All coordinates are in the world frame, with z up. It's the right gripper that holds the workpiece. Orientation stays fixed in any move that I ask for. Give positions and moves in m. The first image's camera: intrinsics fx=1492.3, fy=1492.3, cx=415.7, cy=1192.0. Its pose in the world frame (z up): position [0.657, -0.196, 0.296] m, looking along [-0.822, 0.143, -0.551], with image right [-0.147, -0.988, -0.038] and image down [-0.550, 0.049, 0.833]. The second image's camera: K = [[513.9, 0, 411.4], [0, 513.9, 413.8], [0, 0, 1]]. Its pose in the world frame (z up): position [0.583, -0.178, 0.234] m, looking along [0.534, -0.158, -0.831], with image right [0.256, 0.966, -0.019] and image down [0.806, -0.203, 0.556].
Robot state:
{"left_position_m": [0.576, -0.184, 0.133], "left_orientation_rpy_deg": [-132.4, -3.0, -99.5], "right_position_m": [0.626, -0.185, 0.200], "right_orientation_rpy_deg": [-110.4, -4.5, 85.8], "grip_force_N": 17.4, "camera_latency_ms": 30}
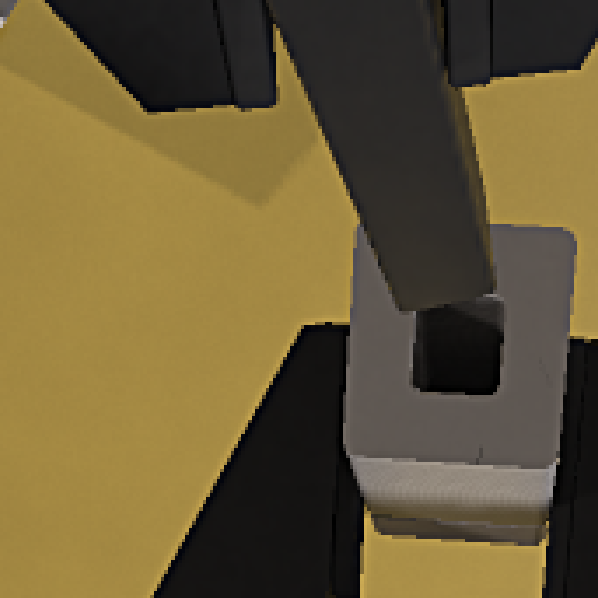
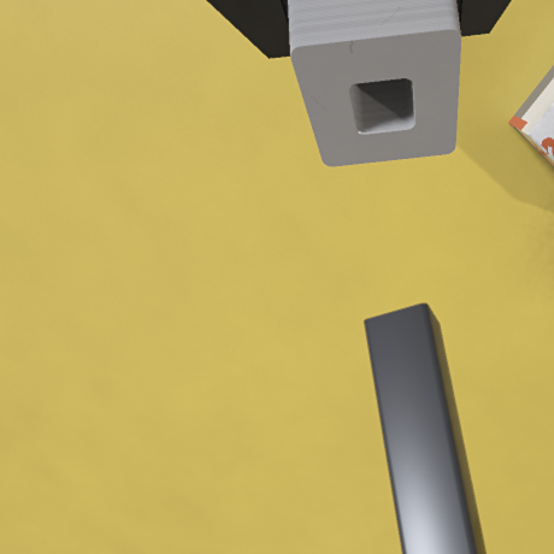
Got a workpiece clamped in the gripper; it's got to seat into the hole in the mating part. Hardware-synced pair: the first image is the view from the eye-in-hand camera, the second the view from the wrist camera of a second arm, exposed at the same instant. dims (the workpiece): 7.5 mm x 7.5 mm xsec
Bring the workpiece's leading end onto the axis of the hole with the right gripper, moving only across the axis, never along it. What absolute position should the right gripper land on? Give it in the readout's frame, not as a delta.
[0.629, -0.186, 0.197]
